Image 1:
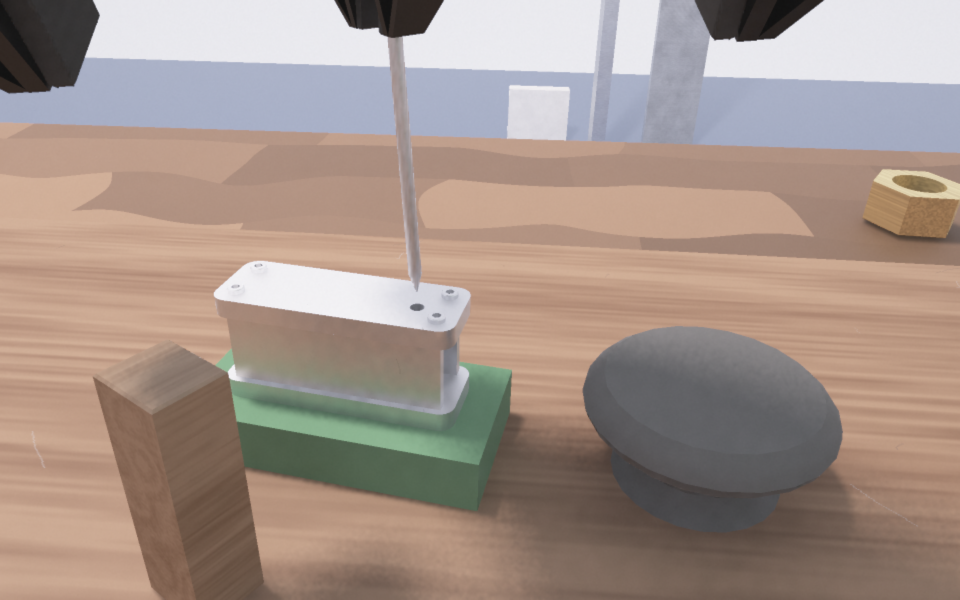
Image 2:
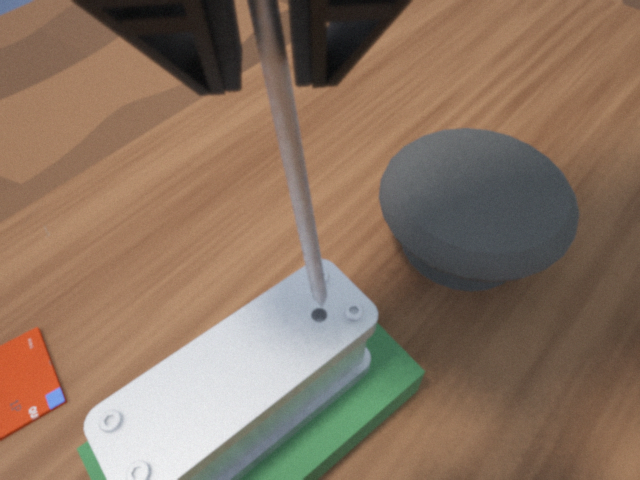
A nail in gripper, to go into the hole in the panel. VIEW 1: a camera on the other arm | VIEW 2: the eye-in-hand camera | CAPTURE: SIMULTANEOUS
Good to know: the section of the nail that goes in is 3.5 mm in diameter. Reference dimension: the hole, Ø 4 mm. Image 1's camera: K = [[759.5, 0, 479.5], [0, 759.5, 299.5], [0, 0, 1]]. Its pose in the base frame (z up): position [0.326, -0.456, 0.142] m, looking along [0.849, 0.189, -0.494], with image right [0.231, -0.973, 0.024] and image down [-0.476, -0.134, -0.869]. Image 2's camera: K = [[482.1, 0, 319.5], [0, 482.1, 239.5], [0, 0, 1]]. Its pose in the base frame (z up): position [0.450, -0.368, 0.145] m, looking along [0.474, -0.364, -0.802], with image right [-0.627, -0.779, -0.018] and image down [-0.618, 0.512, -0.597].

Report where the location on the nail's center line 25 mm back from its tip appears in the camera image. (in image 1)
(409, 201)

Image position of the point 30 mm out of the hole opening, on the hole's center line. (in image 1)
(415, 203)

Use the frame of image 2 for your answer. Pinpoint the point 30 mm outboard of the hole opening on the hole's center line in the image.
(316, 242)

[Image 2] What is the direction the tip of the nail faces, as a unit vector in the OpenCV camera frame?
[0.09, 0.58, 0.81]

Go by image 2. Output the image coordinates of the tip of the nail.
(321, 306)

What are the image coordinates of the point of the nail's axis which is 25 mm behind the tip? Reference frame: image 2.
(310, 246)

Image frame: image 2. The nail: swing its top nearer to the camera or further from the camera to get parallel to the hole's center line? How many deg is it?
1.0° further

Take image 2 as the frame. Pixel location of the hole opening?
(319, 315)

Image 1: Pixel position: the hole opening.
(417, 307)

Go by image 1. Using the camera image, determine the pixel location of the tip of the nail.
(416, 291)

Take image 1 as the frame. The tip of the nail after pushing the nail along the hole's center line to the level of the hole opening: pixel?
(417, 308)

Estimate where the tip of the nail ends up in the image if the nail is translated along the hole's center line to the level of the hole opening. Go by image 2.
(322, 316)

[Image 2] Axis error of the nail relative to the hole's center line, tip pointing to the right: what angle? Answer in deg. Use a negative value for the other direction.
4.4

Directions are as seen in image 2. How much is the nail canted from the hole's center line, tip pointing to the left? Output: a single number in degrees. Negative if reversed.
-4.4
